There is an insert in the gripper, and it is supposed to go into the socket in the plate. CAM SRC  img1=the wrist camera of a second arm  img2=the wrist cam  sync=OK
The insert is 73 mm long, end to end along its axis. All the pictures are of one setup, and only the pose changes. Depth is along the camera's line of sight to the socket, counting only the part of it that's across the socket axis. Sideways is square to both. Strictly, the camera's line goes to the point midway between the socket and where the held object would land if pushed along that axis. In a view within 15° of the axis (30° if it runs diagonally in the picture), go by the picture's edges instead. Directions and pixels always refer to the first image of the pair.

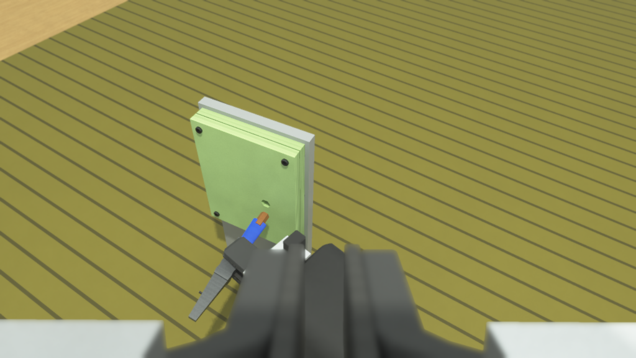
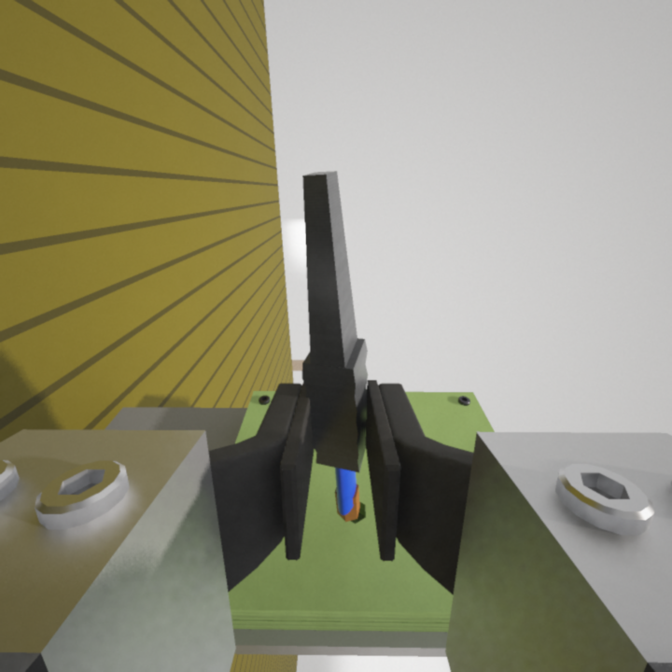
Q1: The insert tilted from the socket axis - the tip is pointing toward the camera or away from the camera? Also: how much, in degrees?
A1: 3.1 degrees toward
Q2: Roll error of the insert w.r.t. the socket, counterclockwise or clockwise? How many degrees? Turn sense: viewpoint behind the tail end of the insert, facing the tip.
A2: 15.5 degrees clockwise
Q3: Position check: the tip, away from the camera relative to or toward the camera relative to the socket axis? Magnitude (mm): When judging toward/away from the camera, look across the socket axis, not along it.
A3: 0 mm
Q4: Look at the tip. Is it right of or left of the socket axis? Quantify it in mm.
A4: 4 mm right
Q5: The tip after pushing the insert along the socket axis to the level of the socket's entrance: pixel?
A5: (270, 207)

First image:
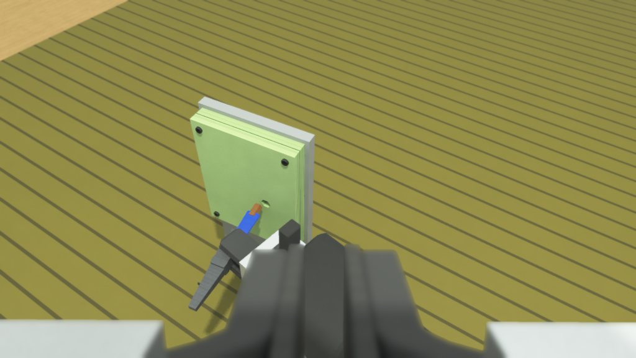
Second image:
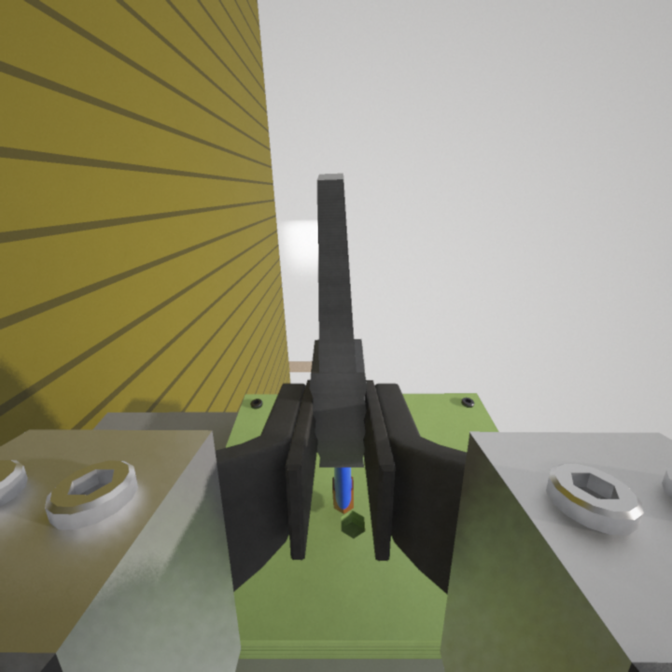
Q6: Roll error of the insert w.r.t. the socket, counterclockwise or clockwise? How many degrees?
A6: 0.6 degrees clockwise
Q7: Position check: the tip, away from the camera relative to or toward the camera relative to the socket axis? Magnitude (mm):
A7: 4 mm away
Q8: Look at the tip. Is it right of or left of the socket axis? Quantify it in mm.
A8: 3 mm left
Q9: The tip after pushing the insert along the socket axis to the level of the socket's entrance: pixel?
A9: (260, 203)

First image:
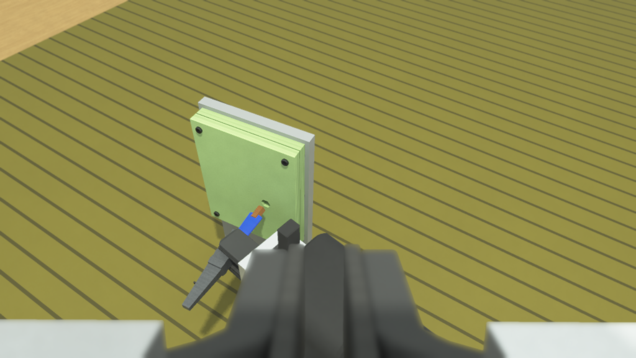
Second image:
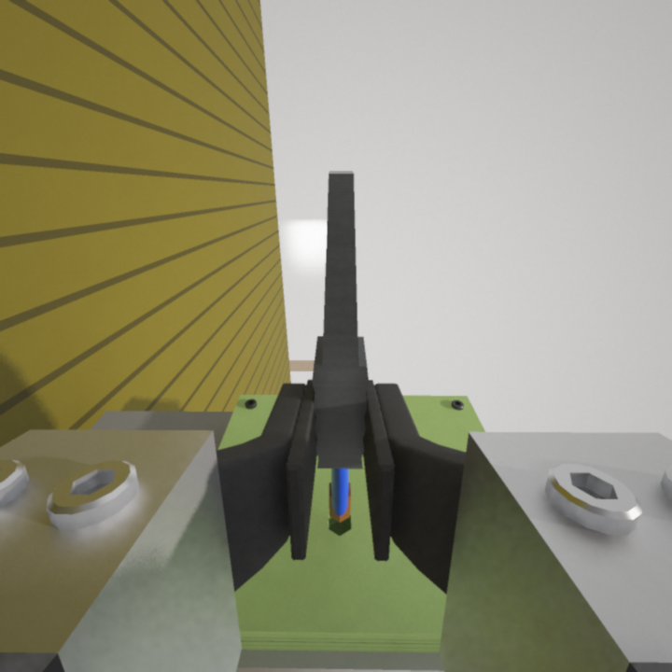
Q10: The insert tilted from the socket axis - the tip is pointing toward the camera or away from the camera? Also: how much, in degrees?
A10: 0.1 degrees away
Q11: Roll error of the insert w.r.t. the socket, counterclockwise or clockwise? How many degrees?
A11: 0.0 degrees
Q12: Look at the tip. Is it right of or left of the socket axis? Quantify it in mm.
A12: 0 mm
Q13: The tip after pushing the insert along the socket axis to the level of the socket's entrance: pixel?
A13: (265, 203)

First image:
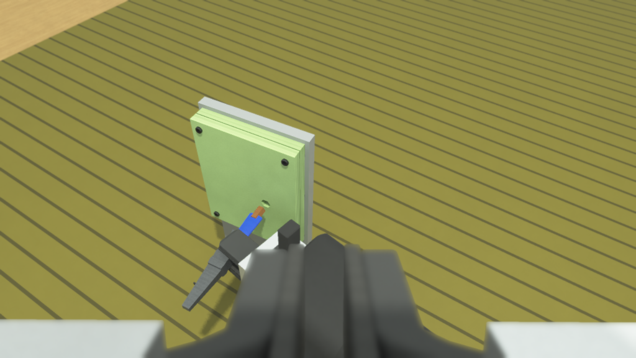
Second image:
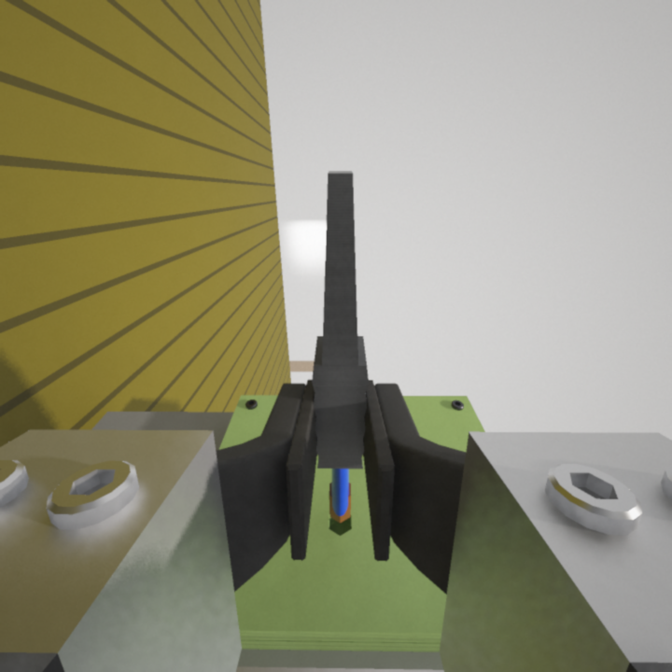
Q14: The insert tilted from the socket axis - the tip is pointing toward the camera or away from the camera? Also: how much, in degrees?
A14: 0.0 degrees
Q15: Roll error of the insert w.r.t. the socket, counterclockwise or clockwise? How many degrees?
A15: 0.0 degrees
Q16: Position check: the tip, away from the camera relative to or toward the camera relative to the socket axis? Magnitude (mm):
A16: 0 mm
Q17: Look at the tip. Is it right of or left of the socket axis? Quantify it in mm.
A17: 0 mm
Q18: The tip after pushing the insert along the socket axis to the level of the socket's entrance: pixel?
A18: (265, 203)

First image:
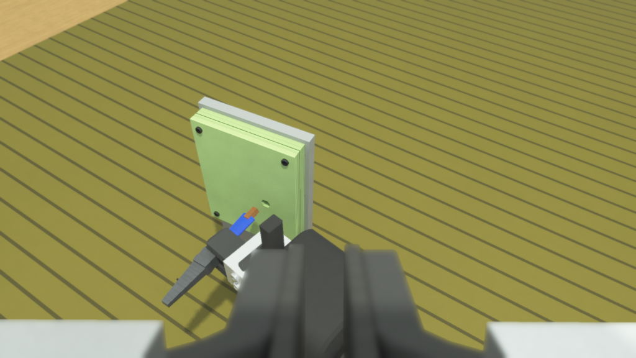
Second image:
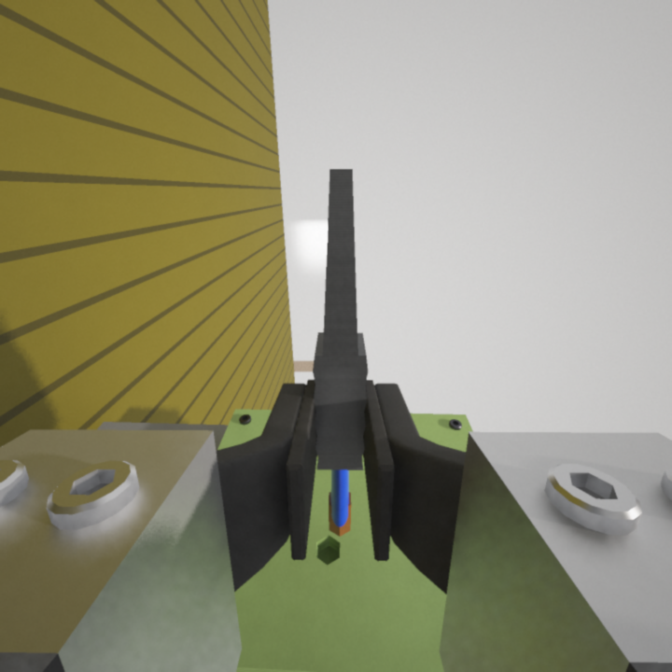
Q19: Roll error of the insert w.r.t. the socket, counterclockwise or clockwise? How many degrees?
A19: 1.5 degrees counterclockwise
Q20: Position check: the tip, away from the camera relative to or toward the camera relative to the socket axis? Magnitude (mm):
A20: 2 mm toward
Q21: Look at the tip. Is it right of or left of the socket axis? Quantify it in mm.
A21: 2 mm left
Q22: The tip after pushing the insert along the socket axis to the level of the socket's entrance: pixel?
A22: (263, 199)

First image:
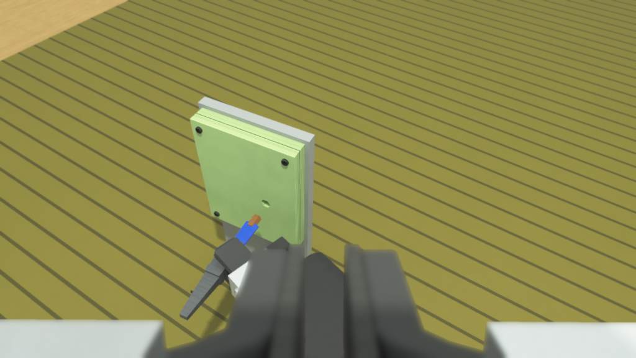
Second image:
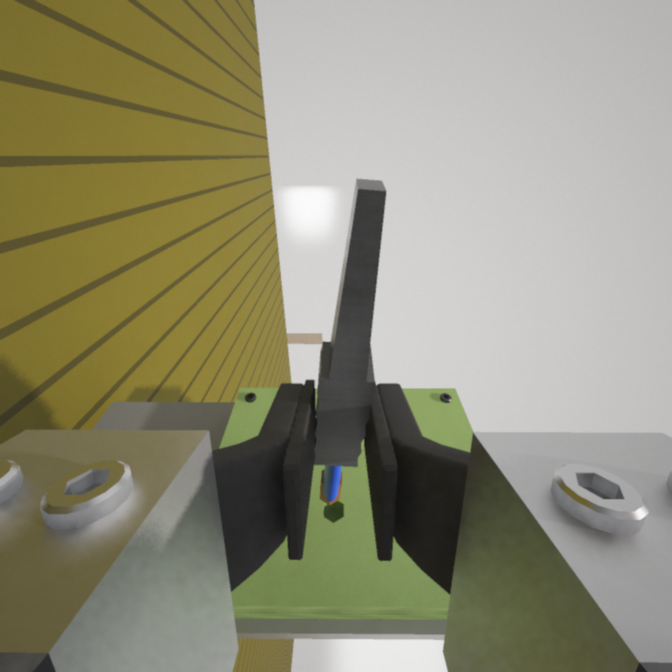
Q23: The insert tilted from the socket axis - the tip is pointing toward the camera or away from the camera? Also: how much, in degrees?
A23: 5.0 degrees away
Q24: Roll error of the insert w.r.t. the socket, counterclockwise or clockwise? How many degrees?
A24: 0.3 degrees clockwise
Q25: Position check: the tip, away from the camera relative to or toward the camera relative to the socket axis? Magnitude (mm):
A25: 1 mm away
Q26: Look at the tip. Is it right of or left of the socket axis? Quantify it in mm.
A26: 1 mm right
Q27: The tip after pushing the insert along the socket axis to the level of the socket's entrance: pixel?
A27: (266, 205)
